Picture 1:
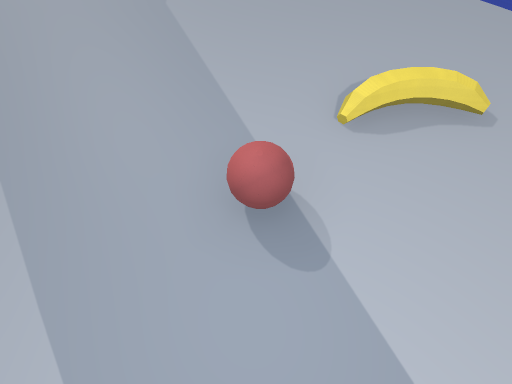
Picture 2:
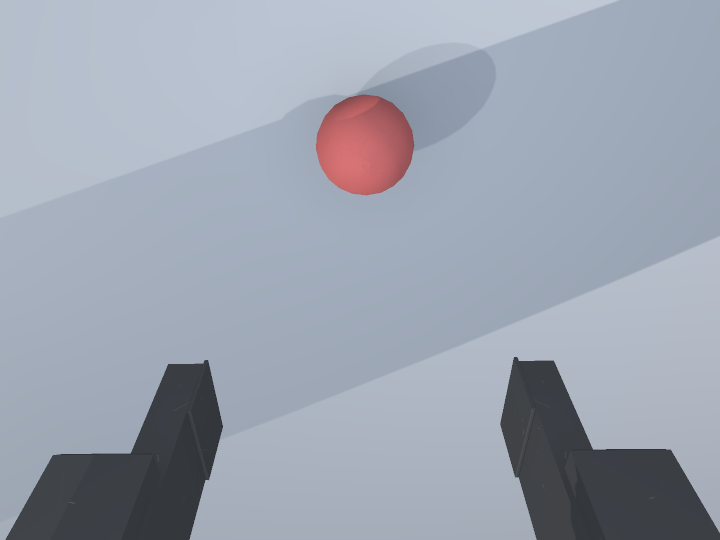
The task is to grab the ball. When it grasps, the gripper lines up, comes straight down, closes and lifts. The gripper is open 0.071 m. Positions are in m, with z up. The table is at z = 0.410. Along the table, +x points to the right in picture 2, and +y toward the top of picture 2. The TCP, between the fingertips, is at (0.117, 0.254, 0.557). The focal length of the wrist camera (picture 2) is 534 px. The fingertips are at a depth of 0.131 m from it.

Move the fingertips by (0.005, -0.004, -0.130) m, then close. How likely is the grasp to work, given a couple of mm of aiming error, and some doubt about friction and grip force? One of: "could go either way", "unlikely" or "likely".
could go either way

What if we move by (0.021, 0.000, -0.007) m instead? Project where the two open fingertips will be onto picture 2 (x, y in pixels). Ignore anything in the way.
(304, 374) and (583, 372)

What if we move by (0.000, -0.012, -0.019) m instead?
(236, 375) and (484, 373)

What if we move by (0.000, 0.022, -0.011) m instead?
(212, 292) and (509, 290)
